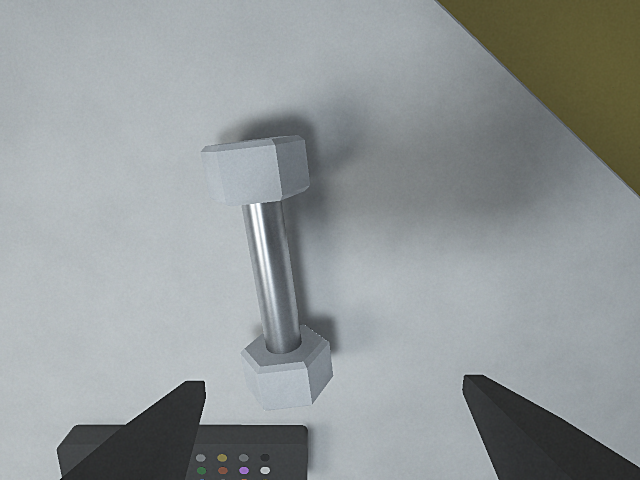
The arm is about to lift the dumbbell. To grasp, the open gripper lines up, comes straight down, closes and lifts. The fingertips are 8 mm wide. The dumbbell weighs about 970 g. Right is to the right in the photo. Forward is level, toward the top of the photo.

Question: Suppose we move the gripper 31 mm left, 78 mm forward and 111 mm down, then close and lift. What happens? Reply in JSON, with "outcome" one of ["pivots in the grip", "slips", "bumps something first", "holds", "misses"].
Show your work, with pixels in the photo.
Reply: Open fingertips: (187, 155) and (352, 154)
Their height above the table: 19 mm
Way in: clear.
The fingers overlap it by 33 mm from their tips.
Width at the pads: 60 mm
Once gripped, the pads press on it head-on.
Weight: about 970 g
Center of mass: (272, 274), 73 mm horizontally from the middle of where it's gripped
That's more twist than the pads can resist.
Answer: {"outcome": "pivots in the grip"}

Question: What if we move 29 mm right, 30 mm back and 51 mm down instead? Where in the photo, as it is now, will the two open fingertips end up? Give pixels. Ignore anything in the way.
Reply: (289, 372) and (473, 369)

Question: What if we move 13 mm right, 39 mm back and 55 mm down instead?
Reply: (260, 384) and (439, 380)

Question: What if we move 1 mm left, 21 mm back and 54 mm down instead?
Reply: (232, 356) and (416, 352)

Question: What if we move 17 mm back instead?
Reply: (209, 426) and (458, 419)

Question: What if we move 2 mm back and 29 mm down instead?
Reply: (222, 350) and (437, 346)

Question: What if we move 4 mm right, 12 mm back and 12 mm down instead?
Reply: (224, 393) and (458, 388)

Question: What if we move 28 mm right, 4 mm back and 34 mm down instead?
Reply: (284, 347) and (491, 343)
